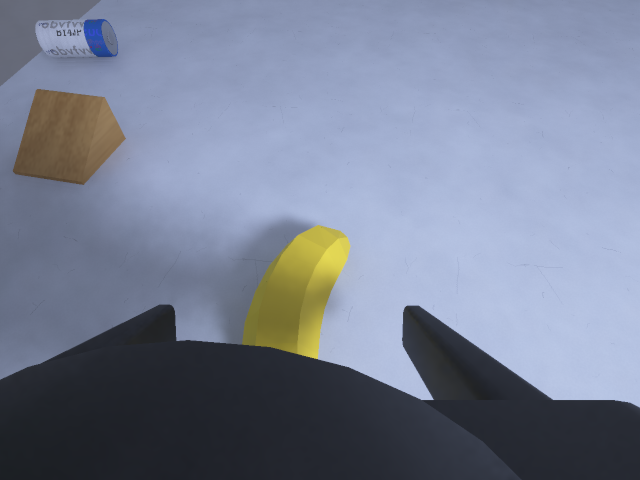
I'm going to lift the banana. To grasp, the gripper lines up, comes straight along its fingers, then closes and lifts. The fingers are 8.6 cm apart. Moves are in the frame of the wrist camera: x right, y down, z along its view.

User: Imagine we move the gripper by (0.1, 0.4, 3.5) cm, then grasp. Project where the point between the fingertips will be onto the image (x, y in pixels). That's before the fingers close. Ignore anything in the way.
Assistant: (297, 315)

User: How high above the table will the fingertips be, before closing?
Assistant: 1.4 cm

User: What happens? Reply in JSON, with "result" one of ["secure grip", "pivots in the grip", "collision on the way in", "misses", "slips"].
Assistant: {"result": "secure grip"}

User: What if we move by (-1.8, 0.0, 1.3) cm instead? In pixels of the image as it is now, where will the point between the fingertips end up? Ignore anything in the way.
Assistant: (248, 318)

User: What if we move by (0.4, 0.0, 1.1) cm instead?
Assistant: (301, 320)

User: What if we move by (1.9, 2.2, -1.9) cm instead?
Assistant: (344, 408)

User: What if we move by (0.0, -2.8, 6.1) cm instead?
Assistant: (299, 248)
